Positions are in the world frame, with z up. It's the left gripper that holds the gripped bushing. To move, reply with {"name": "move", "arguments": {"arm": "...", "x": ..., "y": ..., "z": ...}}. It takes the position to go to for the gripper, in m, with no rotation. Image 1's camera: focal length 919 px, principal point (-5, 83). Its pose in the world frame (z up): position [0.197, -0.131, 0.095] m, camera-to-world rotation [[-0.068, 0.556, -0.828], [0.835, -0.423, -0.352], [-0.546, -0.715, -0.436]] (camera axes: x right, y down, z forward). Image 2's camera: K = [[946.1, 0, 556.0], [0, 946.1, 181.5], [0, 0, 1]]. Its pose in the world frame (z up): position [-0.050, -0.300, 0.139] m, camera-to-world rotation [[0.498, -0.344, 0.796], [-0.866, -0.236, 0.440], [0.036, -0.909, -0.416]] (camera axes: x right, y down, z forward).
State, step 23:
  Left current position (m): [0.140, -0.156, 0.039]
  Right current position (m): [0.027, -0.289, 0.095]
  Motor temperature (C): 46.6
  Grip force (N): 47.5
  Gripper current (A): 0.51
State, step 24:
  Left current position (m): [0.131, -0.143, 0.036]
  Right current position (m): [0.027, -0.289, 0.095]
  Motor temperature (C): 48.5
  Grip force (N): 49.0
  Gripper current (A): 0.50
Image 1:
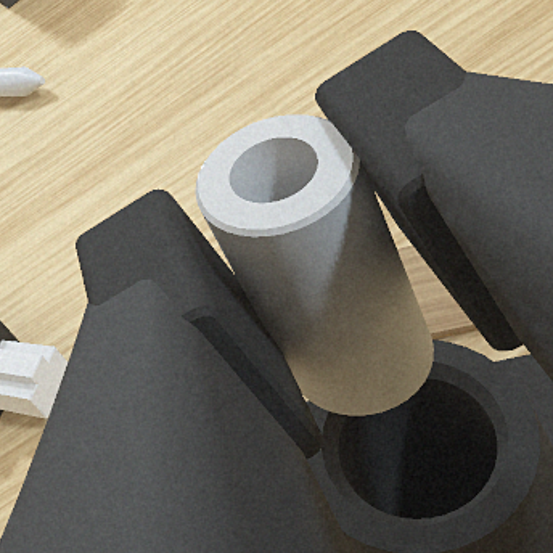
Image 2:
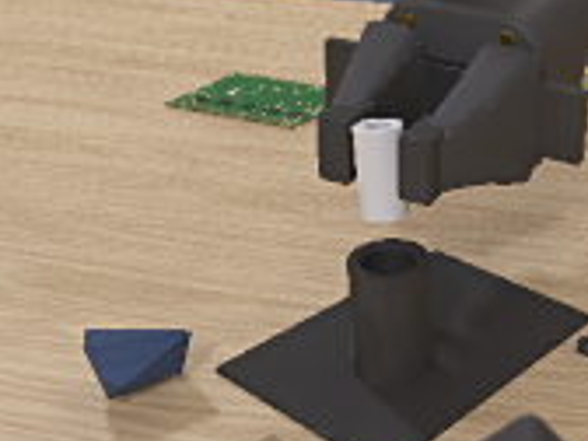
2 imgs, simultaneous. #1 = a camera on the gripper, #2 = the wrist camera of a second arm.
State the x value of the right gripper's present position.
0.027
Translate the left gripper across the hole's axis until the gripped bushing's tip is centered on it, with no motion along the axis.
{"name": "move", "arguments": {"arm": "left", "x": 0.131, "y": -0.143, "z": 0.036}}
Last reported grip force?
49.0 N
